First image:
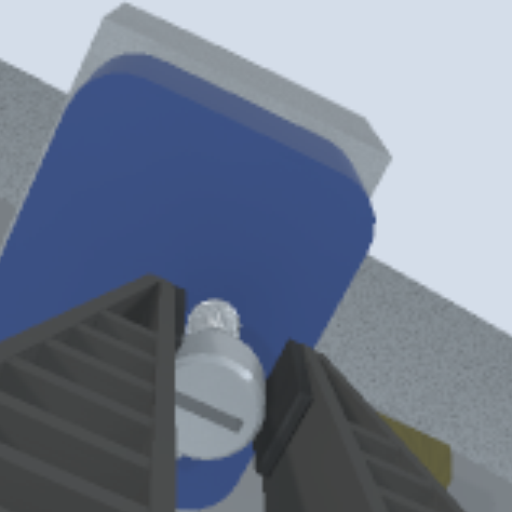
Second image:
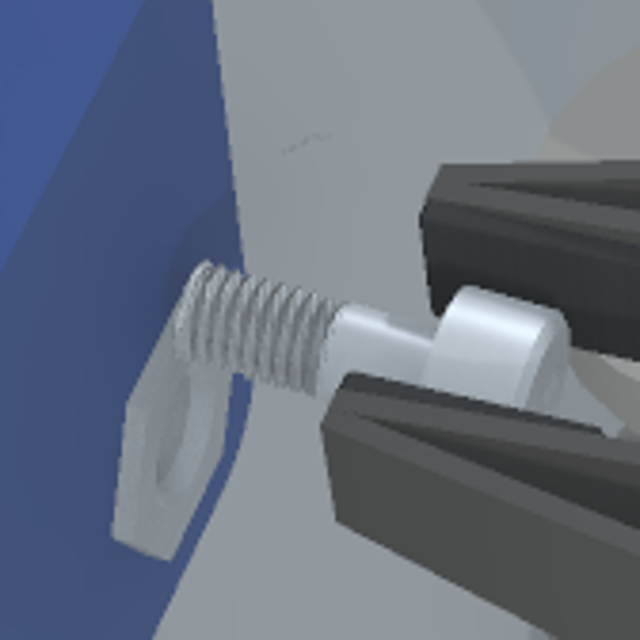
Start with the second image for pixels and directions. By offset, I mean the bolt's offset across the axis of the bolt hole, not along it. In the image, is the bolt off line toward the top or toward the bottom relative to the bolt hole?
Toward the top

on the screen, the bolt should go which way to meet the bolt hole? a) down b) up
a

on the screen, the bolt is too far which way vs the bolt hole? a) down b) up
b

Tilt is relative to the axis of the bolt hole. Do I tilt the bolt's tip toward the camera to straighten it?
No.

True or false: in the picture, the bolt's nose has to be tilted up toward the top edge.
False

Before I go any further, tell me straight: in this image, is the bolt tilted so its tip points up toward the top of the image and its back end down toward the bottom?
Yes

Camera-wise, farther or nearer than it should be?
Nearer

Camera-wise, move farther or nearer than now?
Farther

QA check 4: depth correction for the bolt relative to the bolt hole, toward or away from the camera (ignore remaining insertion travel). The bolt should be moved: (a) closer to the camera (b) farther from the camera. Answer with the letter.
b
